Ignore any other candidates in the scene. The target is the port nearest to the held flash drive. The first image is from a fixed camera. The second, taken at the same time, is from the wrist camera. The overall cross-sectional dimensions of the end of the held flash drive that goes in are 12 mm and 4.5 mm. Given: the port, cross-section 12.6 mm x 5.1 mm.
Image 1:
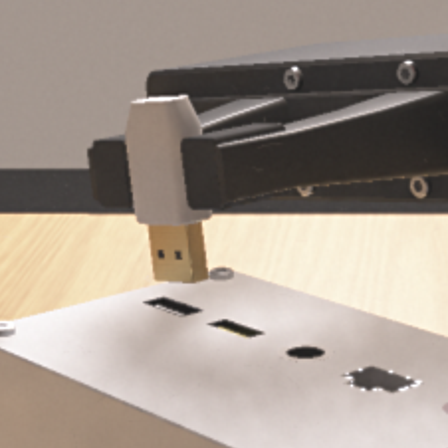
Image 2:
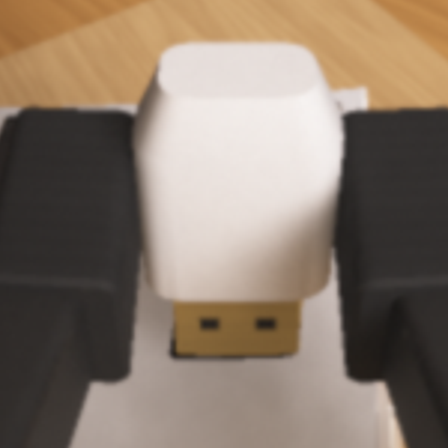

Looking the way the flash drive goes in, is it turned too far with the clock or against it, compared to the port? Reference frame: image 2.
Against it
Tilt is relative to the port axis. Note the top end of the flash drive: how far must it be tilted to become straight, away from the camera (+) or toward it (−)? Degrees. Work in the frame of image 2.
2.5°
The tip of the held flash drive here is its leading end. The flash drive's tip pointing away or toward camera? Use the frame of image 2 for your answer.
away
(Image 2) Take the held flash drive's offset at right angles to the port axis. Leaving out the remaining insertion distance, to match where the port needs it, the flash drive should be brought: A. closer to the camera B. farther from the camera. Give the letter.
B
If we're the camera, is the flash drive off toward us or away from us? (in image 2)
toward us
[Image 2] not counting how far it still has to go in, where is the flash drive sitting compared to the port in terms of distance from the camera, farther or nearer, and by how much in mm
nearer, 3.6 mm
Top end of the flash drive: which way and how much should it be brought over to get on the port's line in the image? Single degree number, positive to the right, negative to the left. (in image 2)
-8.1°
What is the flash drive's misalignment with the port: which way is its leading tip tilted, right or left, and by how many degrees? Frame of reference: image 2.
Left, 8.1 degrees
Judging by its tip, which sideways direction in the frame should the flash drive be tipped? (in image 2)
Right
